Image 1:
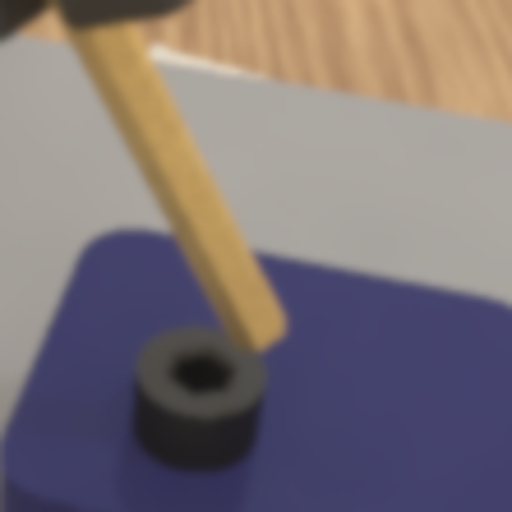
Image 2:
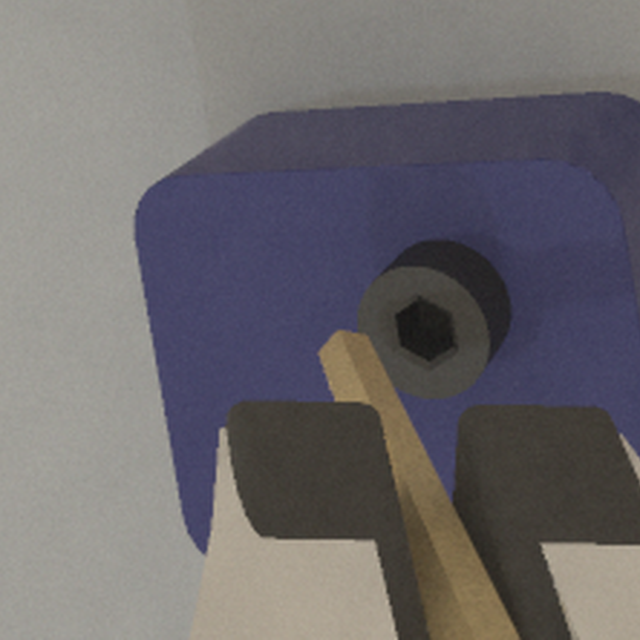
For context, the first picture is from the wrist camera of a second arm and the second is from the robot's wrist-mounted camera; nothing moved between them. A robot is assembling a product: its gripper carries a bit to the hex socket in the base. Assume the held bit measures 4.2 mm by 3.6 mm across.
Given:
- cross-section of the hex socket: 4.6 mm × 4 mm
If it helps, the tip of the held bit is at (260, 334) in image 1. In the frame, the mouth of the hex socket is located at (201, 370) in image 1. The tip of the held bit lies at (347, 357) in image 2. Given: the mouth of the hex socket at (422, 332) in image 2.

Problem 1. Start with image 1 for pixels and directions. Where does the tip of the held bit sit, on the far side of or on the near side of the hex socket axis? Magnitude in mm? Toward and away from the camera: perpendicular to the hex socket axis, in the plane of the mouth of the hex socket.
0 mm
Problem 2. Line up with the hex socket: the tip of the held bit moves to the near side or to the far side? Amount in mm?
0 mm
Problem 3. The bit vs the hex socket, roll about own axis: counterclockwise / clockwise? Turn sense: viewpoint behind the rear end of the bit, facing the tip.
counterclockwise
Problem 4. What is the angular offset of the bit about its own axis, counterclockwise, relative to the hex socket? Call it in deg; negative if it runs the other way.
10.2
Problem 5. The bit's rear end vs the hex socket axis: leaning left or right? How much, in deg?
27.5° left
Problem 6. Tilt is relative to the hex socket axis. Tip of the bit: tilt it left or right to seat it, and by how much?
Left by 27.5°
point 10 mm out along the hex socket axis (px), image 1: (213, 266)
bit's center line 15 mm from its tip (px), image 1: (177, 176)
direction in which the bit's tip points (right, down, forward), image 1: [0.44, 0.71, 0.55]
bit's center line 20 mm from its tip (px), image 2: (388, 450)
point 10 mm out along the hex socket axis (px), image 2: (376, 388)
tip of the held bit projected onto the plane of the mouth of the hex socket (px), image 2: (369, 332)
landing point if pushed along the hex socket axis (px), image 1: (253, 381)
